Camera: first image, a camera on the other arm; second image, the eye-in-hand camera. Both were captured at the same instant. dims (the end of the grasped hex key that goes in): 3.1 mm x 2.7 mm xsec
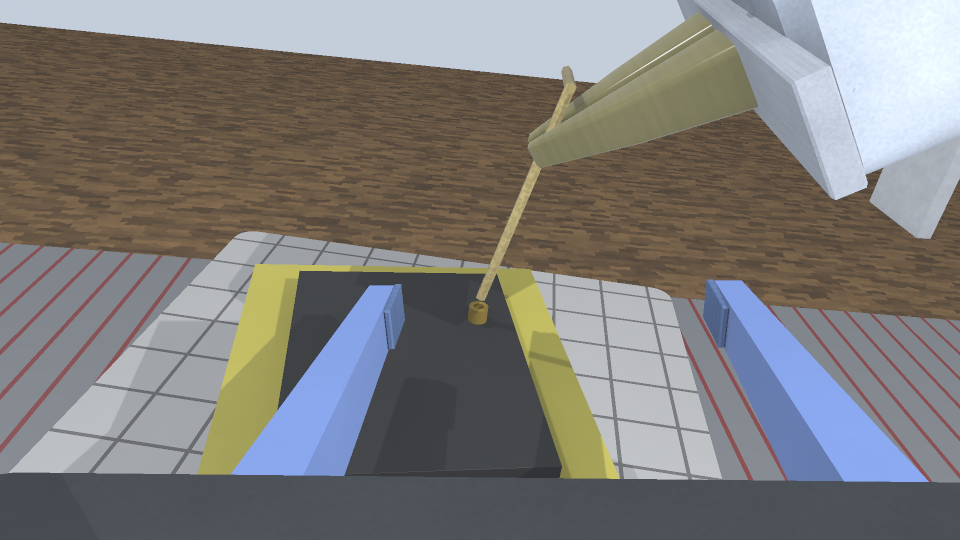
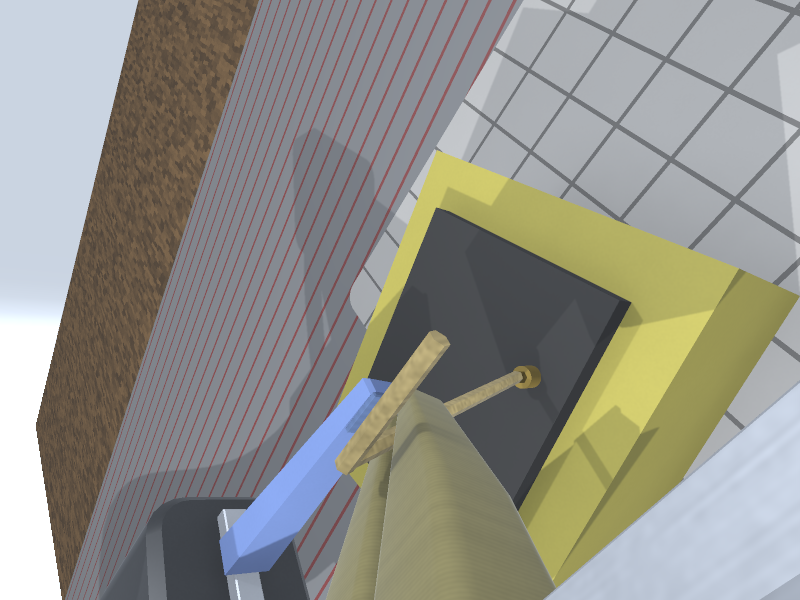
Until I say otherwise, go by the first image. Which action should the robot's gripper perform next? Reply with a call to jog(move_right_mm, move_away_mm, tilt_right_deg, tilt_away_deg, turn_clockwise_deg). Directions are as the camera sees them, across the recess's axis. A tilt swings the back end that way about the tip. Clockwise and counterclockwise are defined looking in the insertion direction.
jog(-0.1, -0.5, -14, -3, -14)
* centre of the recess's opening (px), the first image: [478, 306]
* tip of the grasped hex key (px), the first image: [480, 298]
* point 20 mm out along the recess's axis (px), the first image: [486, 247]
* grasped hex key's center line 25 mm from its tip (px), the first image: [510, 226]
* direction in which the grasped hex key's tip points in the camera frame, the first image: [-0.34, 0.83, 0.44]
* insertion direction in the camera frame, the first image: [-0.10, 0.87, 0.49]
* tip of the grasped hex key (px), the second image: [517, 376]
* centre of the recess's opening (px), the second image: [521, 377]
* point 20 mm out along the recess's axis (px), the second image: [473, 380]
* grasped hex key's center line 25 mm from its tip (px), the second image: [474, 397]
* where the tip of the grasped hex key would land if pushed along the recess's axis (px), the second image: [522, 376]
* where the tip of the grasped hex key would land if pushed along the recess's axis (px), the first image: [479, 305]
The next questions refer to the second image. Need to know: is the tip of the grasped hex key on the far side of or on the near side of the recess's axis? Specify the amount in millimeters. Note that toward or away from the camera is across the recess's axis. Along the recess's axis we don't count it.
0.4 mm to the near side
